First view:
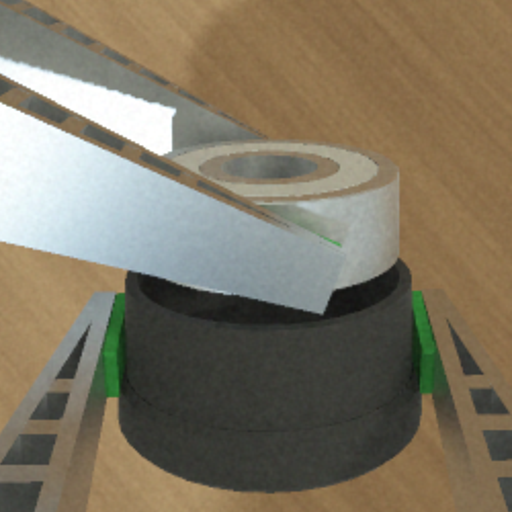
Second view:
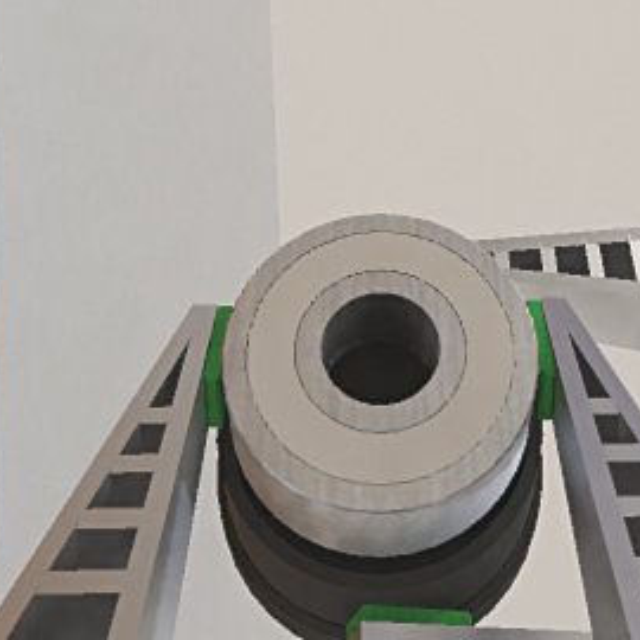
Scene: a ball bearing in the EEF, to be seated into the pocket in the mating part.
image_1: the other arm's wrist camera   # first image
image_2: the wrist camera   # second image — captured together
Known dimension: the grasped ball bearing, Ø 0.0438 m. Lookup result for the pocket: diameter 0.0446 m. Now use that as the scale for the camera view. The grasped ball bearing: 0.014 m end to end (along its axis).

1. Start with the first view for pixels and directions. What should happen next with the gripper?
It's lined up and straight, so slide it straight in.

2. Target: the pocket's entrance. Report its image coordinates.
(268, 272)

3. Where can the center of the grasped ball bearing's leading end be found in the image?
(269, 247)

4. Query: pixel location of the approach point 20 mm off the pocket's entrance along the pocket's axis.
(267, 156)

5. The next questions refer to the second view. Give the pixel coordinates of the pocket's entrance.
(380, 410)

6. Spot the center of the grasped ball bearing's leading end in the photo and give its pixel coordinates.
(380, 394)

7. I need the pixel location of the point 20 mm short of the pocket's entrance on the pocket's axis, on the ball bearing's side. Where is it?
(380, 342)

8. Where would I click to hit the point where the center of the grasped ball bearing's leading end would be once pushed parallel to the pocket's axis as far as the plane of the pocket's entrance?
(380, 408)

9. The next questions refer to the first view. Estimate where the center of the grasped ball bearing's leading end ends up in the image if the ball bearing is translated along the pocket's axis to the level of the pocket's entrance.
(270, 272)
